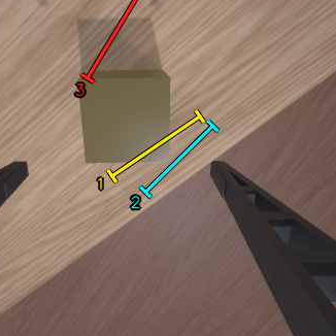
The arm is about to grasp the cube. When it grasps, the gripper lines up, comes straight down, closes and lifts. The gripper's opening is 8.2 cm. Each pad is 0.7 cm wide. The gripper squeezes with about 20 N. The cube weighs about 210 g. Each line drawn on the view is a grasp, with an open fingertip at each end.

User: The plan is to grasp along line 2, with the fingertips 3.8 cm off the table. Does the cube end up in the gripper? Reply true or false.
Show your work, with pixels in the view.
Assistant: Open fingertips: (145, 192) and (212, 125)
Way in: clear.
Between the pads: nothing. They close 1.1 cm to the side of it.
Answer: false
